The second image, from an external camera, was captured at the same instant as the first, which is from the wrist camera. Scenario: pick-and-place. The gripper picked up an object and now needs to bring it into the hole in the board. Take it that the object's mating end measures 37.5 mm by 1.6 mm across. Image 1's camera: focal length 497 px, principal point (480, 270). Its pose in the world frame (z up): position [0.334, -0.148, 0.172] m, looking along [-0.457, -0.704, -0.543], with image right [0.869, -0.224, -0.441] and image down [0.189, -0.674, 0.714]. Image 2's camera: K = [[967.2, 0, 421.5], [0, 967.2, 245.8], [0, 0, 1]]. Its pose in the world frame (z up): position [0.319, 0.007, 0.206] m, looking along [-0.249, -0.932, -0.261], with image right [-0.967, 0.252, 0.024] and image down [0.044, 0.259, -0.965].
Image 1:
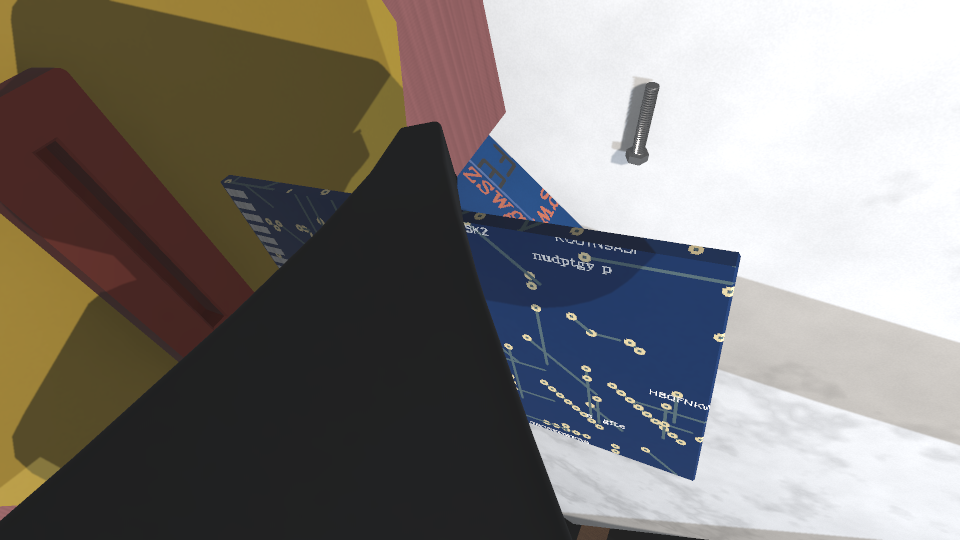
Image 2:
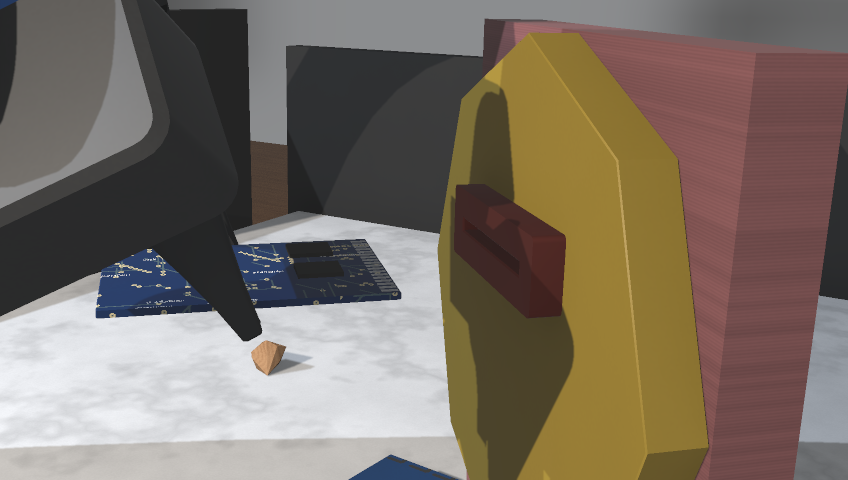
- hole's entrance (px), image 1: (148, 249)
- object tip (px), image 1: (290, 278)
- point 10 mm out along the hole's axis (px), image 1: (185, 261)
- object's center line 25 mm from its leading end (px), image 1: (422, 315)
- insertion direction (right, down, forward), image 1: [-0.87, -0.19, 0.46]
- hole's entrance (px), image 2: (488, 244)
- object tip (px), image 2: (382, 266)
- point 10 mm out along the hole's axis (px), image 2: (445, 246)
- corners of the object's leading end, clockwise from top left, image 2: (365, 238), (401, 292), (401, 299), (365, 245)
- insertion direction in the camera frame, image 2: [0.97, -0.04, 0.25]
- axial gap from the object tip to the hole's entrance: 22.8 mm
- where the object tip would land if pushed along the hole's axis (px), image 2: (478, 261)
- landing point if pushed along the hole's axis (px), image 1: (201, 253)
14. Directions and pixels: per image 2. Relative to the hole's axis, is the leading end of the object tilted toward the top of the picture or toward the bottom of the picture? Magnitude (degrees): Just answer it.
0°
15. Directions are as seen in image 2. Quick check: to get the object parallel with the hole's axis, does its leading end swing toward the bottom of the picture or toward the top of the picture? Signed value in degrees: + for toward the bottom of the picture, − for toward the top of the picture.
0
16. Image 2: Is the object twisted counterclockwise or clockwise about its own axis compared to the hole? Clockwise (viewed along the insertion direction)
clockwise
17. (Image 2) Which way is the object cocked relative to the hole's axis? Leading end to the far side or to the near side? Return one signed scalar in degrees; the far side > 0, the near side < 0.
0
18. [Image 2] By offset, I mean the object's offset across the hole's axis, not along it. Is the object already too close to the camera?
No
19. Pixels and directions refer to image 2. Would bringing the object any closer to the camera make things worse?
No
